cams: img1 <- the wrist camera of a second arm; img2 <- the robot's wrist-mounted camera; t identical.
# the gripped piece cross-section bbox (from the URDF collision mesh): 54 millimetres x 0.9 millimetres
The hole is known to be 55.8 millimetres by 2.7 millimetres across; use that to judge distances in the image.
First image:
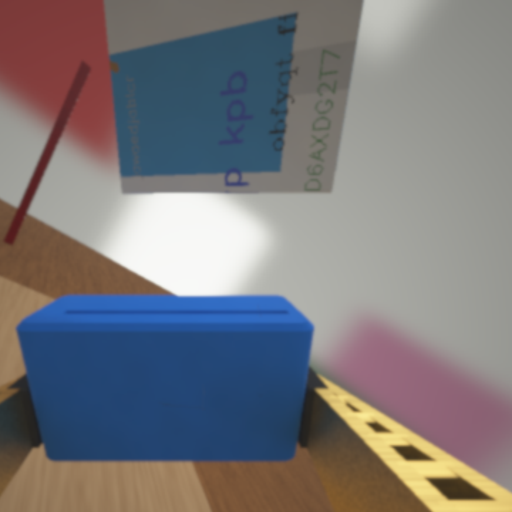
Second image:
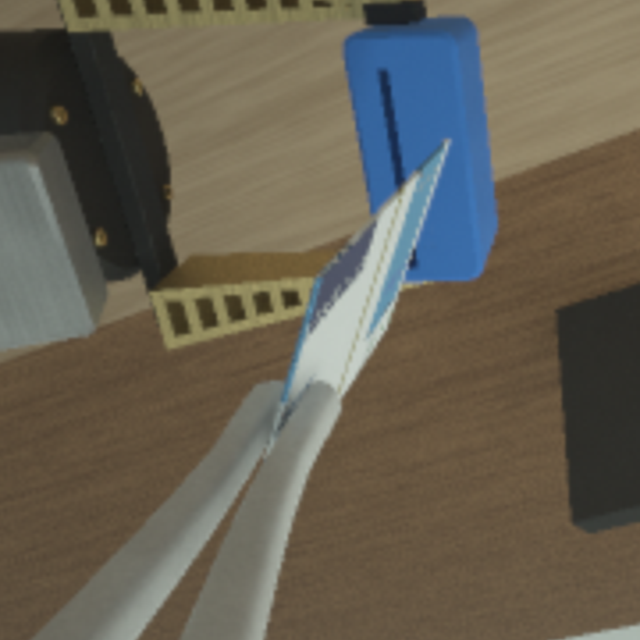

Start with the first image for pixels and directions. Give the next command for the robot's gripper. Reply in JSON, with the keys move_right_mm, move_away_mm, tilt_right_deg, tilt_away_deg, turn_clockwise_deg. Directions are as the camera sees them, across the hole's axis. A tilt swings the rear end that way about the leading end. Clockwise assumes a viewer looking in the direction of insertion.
{"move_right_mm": -9.1, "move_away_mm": -8.7, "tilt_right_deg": 0, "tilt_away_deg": 3, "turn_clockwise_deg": -25}
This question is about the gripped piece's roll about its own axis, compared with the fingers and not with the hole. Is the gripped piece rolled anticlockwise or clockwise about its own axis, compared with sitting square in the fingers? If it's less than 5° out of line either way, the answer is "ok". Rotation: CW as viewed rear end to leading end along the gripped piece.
Clockwise
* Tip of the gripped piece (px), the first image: (212, 193)
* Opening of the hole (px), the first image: (176, 312)
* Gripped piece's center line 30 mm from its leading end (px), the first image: (215, 28)
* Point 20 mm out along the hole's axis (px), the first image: (173, 226)
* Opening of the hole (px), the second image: (398, 174)
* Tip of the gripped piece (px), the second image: (415, 237)
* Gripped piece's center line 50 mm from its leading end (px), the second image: (351, 324)
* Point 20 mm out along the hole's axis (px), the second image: (381, 195)
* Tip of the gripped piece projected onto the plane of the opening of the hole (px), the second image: (435, 204)
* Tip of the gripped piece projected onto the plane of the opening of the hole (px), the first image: (211, 302)
